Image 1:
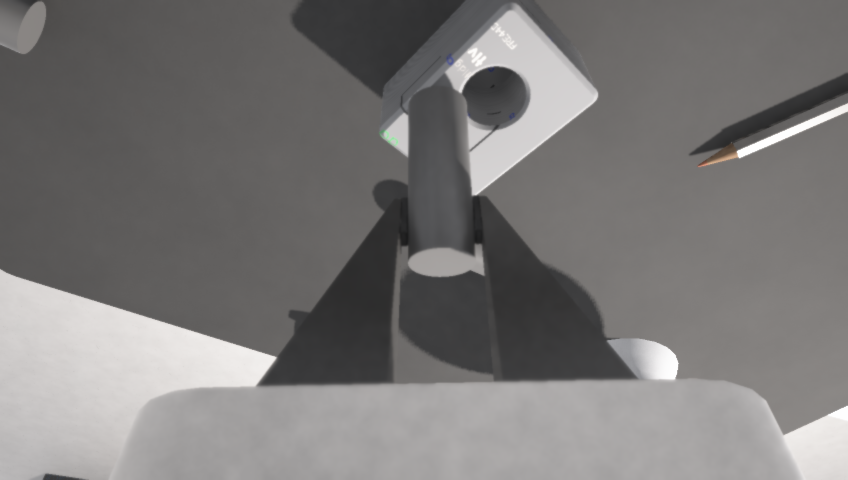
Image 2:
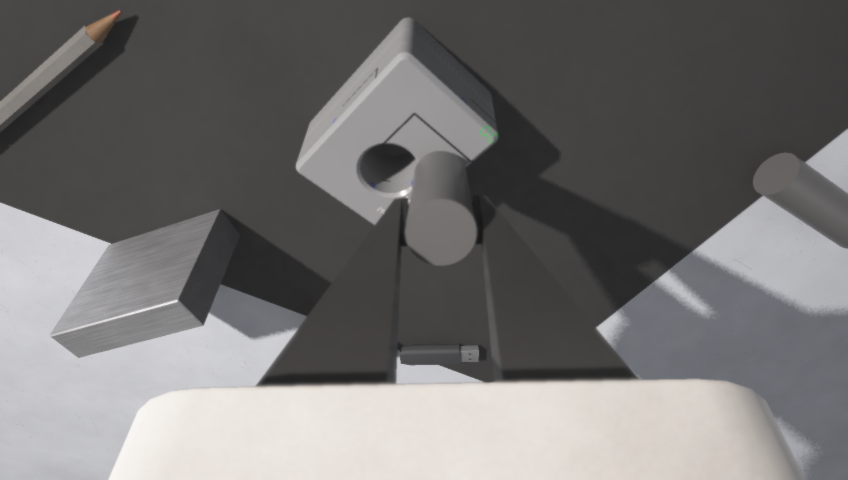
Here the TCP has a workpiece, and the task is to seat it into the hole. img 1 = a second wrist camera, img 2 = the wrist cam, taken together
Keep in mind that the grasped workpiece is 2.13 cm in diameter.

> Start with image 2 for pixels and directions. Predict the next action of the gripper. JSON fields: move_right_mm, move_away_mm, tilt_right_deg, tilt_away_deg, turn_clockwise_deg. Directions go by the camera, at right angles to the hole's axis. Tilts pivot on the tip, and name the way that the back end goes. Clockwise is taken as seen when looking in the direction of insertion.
{"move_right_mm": -20.9, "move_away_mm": 1.6, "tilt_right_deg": 2, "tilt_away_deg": 19, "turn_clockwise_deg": 0}
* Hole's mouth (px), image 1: [493, 98]
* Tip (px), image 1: [437, 106]
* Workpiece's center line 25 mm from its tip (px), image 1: [439, 163]
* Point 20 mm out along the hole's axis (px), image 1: [499, 128]
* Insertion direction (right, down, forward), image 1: [0.00, -0.70, 0.72]
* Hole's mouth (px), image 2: [389, 171]
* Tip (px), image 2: [440, 176]
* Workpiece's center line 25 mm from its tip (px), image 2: [440, 195]
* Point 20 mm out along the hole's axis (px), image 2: [385, 200]
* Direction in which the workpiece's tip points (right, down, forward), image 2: [0.03, -0.39, 0.92]
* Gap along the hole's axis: 4.6 mm
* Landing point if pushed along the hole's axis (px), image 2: [440, 170]
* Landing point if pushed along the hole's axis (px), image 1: [437, 100]

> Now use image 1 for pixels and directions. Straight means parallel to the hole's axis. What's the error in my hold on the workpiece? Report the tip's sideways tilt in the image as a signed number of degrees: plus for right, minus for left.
2°

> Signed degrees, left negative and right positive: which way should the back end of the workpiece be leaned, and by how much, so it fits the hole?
+2°
